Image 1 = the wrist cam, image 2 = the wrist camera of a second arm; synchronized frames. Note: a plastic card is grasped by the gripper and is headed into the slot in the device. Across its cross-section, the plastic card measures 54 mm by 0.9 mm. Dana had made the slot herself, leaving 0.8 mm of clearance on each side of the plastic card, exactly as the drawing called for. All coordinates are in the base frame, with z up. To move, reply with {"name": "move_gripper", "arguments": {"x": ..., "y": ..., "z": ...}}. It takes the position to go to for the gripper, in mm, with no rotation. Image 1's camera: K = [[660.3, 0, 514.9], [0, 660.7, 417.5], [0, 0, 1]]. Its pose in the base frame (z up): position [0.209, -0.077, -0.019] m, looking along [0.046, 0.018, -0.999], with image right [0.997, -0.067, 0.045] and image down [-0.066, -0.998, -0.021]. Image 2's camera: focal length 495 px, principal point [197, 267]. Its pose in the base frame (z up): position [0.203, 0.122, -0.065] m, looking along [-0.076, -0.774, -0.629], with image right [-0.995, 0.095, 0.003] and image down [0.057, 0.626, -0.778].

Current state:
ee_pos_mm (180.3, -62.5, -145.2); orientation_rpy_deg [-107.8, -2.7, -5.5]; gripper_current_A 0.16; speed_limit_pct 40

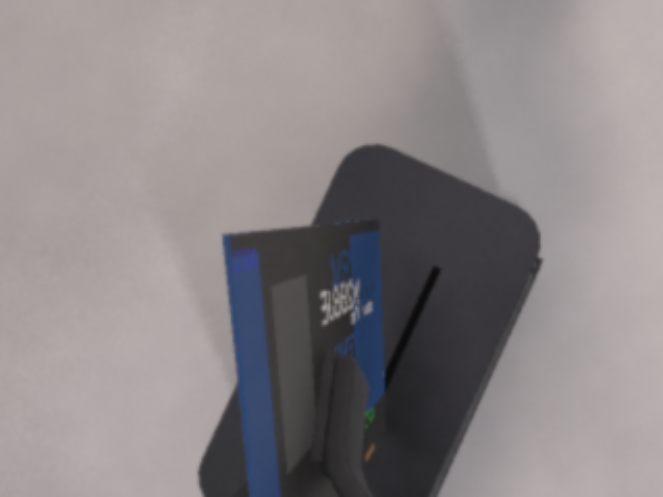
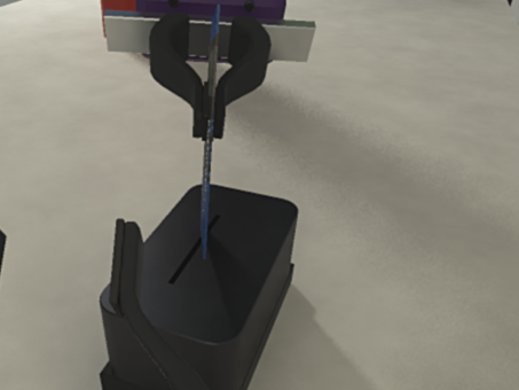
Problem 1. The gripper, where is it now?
(180.3, -62.5, -145.2)
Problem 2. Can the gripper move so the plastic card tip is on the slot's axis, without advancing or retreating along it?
{"name": "move_gripper", "arguments": {"x": 182.2, "y": -69.6, "z": -145.2}}
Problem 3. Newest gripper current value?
0.16 A
